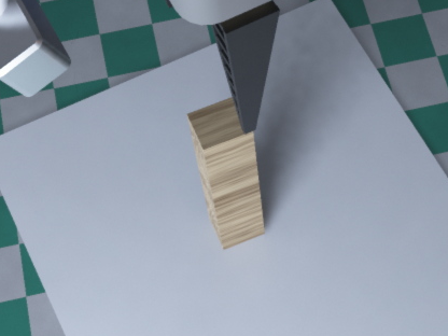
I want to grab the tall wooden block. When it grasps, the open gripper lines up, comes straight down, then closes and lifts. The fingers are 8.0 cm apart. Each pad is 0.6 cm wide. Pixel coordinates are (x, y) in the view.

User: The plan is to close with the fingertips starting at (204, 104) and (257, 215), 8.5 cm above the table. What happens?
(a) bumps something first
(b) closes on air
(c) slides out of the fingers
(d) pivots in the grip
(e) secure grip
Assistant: e
